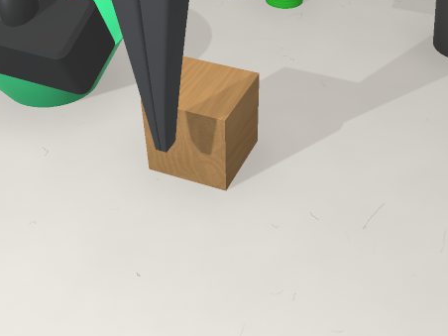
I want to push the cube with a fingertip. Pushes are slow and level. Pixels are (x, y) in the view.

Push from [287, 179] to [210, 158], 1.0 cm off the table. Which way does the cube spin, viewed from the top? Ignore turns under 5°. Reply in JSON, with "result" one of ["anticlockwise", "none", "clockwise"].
{"result": "clockwise"}
